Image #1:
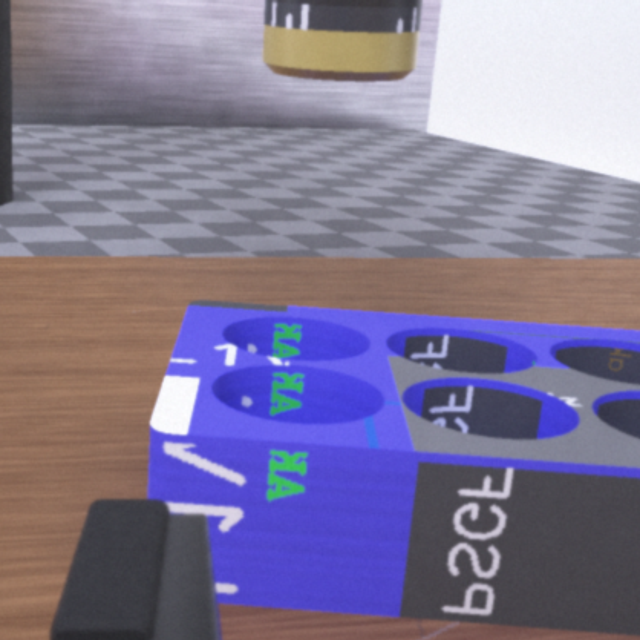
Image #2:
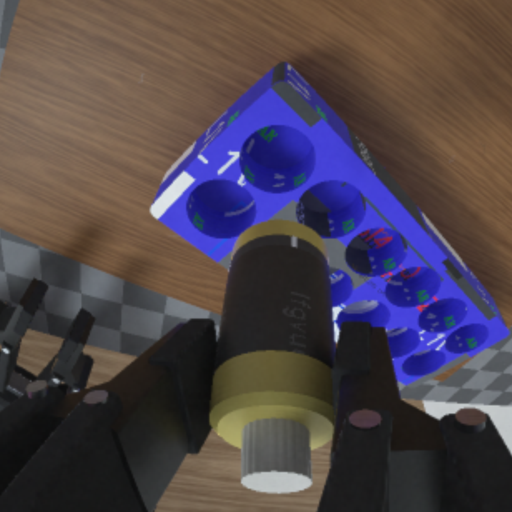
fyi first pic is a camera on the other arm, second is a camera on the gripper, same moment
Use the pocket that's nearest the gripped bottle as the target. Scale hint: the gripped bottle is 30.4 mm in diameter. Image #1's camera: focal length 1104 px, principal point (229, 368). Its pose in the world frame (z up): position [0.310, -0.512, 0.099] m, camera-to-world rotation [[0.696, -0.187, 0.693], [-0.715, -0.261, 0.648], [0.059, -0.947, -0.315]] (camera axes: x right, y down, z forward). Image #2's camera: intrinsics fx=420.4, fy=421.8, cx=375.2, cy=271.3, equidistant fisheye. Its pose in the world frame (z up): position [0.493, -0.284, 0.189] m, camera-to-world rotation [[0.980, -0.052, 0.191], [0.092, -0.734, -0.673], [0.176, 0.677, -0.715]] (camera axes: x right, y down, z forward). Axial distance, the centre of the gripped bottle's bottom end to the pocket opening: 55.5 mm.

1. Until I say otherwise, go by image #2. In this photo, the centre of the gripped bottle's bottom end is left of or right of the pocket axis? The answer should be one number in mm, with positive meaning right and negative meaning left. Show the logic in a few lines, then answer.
Leading end at (280, 254), pocket at (277, 160)
Gap along the axis ≈ 55.5 mm
Pushed straight in, it lands at (280, 169)
Its miss has a component of 3.7 px right
Scale that way ≈ 2.38 px/mm
Offset = 3.7 / 2.38 = 1.6 mm
Final answer: 1.6
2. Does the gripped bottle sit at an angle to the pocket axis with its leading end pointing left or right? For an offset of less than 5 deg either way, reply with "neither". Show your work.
Leading end at (280, 254)
50 mm back along its center line: (275, 394)
If it were straight, that would be at (285, 393)
The difference has a component of 9.5 px left
At about 4.21 px/mm, that's 9.5 / 4.21 = 2.3 mm
Its tail end leans asin(2.3 / 50) = 3° that way, so its leading end points right
Final answer: neither
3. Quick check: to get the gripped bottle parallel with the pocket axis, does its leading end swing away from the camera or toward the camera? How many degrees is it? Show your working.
Leading end at (280, 254)
50 mm back along its center line: (275, 394)
If it were straight, that would be at (285, 393)
The difference has a component of 1.4 px away from the camera
At about 2.16 px/mm, that's 1.4 / 2.16 = 0.6 mm
Its tail end leans asin(0.6 / 50) = 1° that way, so its leading end points toward the camera
Final answer: Away, 1 deg
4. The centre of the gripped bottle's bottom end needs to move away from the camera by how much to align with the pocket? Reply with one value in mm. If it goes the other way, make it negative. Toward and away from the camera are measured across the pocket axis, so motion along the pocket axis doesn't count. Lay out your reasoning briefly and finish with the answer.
Image #2: leading end at (280, 254), pocket at (277, 160)
Image #1: leading end at (338, 74), pocket at (296, 337)
Let g be the gap along the axis, d the offset away from image #2's camera, and s the offset to the right in image #2
s ≈ 1.6 mm
In image #2 it looks 29.4 mm out along the axis: 0.46 g + 0.89 d - 0.01 s = 29.4
In image #1 it looks 52.8 mm out along the axis: 0.96 g - 0.19 d + 0.21 s = 52.8
Solving: g = 55.5 mm, d = 4.4 mm
Final answer: -4.4
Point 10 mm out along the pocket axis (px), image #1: (299, 292)
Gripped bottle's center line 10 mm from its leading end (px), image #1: (341, 21)
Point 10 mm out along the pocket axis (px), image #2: (277, 172)
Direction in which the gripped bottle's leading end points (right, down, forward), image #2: [-0.13, -0.69, 0.72]
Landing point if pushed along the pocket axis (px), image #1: (315, 341)
